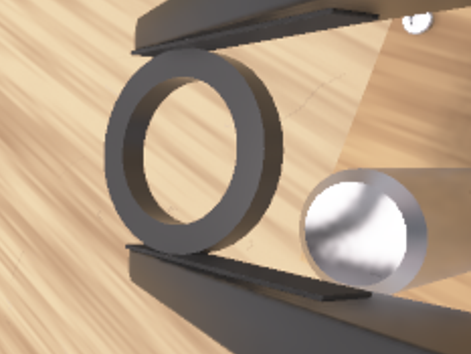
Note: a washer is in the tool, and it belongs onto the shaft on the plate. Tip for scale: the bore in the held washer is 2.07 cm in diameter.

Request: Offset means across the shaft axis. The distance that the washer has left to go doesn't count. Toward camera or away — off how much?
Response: 14.4 mm away from the camera.
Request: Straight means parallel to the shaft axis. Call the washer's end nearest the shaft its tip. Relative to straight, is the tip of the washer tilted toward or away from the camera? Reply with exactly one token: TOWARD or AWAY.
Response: TOWARD
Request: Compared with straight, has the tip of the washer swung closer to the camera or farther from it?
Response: closer
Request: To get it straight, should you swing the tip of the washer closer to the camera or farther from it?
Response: farther
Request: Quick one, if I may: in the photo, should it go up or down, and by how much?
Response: Down, 12.8 mm
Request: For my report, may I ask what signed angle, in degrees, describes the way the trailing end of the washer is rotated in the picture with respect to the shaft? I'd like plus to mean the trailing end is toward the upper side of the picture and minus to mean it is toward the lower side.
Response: +3°
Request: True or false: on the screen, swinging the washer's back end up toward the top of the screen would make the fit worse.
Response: True
